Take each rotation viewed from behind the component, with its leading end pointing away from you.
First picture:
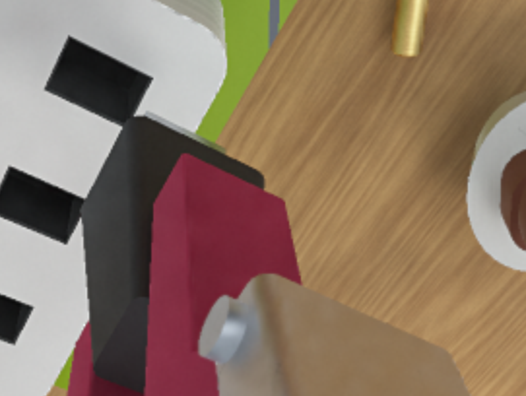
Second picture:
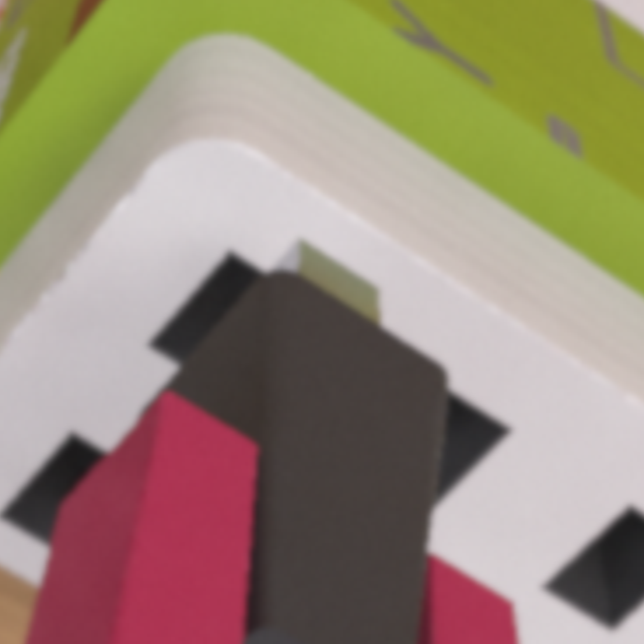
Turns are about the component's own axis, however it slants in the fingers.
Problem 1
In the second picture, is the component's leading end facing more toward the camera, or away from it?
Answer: away
